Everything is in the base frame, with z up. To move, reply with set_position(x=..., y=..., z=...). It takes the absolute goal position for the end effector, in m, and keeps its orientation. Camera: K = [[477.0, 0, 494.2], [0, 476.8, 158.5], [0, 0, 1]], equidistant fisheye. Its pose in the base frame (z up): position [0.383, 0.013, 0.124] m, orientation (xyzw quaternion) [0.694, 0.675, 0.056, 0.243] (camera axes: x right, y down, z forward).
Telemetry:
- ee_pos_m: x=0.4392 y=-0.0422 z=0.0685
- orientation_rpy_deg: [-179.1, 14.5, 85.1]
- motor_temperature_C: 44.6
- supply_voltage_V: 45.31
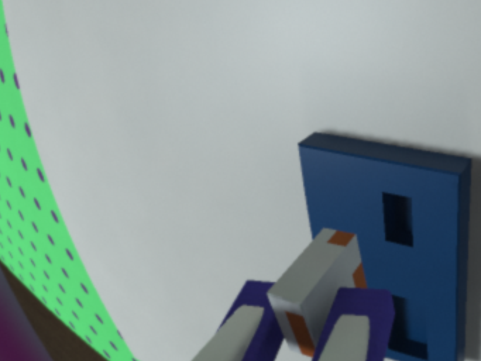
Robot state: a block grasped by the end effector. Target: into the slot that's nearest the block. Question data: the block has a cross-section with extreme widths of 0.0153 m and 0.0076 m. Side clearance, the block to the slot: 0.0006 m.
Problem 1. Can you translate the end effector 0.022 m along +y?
set_position(x=0.4392, y=-0.0202, z=0.0685)
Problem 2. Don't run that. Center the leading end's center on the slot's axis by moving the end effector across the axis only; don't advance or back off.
set_position(x=0.4496, y=-0.0472, z=0.0685)
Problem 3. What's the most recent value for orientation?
[-179.1, 14.5, 85.1]
